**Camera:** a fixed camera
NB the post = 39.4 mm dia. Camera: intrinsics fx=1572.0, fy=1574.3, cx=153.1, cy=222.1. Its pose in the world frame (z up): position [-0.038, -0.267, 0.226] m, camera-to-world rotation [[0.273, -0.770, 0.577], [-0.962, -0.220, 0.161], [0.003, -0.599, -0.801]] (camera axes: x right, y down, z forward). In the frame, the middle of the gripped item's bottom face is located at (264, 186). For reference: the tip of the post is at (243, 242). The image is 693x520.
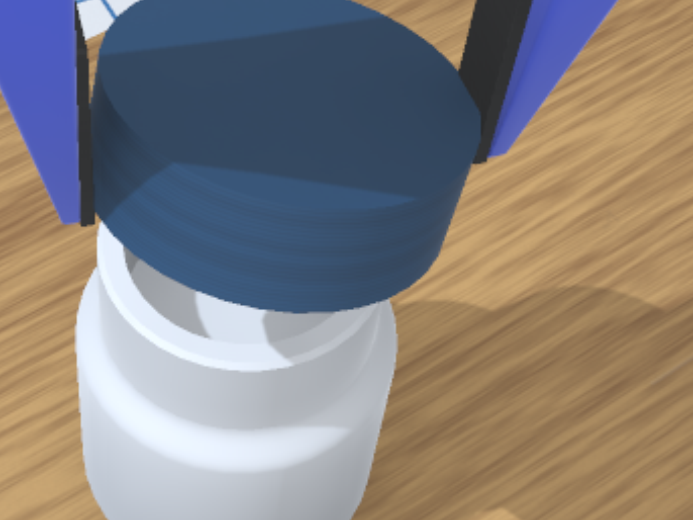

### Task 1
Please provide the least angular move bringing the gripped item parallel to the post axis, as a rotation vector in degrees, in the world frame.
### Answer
[-5, -15, 0]

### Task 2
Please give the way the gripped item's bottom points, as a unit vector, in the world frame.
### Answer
[-0.26, 0.09, -0.96]

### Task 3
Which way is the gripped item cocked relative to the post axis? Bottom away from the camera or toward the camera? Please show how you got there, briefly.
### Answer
If it were straight, the gripped item would be seen about 38° from end-on
It's seen about 53° from end-on
Its tail end leans 53 - 38 = 15° away from the camera, so its bottom points toward the camera
Answer: Toward

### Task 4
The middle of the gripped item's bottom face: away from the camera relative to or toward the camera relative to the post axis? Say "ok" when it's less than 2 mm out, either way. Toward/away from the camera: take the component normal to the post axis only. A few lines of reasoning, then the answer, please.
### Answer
Bottom at (264, 186), post at (243, 242)
Gap along the axis ≈ 21.5 mm
Pushed straight on, it lands at (254, 288)
Its miss has a component of 45.0 px toward the camera
Scale that way ≈ 6.16 px/mm
Offset = 45.0 / 6.16 = 7.3 mm
Answer: Toward

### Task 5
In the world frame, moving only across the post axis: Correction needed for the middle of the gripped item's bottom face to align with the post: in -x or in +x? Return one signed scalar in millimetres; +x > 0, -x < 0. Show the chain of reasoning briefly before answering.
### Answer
Move right ≈ -2.0 mm, along [0.17, -0.99, 0.00]
Move away from the camera ≈ 7.3 mm, along [0.99, 0.17, 0.00]
x: -2.0 × 0.17 + 7.3 × 0.99 = 6.9 mm
Answer: 6.9

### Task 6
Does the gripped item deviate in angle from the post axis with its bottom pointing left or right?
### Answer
Left

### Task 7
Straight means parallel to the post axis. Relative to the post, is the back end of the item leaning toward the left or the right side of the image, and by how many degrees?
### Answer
Toward the right side, 7 degrees
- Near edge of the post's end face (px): (232, 361)
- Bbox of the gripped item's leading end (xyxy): [82, 79, 444, 315]
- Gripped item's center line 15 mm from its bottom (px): (291, 85)
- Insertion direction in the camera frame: [0.00, 0.60, 0.80]
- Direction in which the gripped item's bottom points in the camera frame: [-0.16, 0.76, 0.63]
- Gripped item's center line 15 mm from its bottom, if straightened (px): (272, 104)
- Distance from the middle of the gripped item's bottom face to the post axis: 7.6 mm
